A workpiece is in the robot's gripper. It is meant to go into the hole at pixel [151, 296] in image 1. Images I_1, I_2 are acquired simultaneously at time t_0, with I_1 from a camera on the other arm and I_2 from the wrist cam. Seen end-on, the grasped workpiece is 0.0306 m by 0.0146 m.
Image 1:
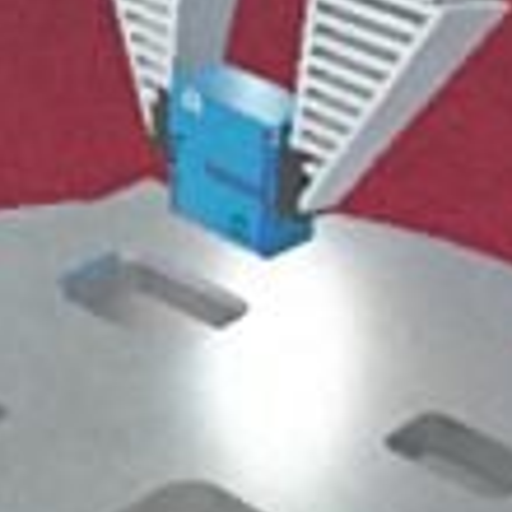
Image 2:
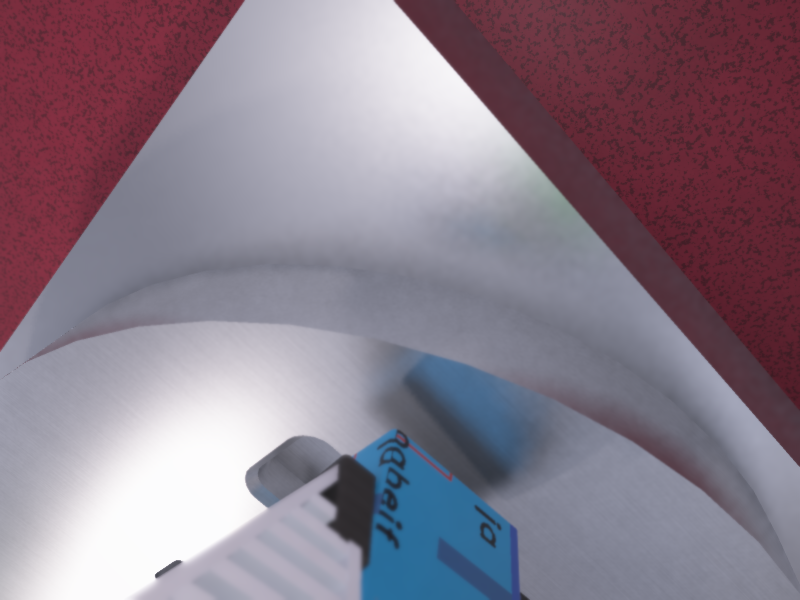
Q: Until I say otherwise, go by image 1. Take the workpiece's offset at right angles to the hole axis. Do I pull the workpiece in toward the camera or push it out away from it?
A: Pull it in toward the camera, 16.6 mm.
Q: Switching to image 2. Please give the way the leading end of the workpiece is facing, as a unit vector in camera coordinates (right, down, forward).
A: [0.14, -0.49, 0.86]
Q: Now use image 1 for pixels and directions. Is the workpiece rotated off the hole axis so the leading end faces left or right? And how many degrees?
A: 3.3° left
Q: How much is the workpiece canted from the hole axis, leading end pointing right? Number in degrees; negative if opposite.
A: -3.3
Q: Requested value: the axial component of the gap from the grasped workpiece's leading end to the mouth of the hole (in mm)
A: 7.2
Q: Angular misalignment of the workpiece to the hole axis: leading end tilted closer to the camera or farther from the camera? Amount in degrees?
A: 1.7° farther
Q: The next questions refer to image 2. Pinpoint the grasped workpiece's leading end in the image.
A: (429, 498)
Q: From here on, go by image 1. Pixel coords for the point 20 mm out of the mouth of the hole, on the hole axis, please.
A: (146, 210)
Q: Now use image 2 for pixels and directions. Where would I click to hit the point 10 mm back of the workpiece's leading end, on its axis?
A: (423, 549)
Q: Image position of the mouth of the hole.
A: (343, 517)
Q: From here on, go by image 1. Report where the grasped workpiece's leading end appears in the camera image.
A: (240, 225)
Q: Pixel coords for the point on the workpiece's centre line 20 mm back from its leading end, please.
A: (243, 141)
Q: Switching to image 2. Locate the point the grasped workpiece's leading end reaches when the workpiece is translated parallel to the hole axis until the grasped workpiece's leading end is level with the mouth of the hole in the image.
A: (435, 468)
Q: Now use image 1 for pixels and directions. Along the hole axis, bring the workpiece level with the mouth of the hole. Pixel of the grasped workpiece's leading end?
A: (240, 254)
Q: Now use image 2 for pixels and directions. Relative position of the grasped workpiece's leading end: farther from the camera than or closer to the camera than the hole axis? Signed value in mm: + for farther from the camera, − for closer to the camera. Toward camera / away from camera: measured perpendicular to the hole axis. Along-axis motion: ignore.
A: -21.0
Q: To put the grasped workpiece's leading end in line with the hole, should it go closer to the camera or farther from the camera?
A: farther
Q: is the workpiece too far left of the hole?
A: no
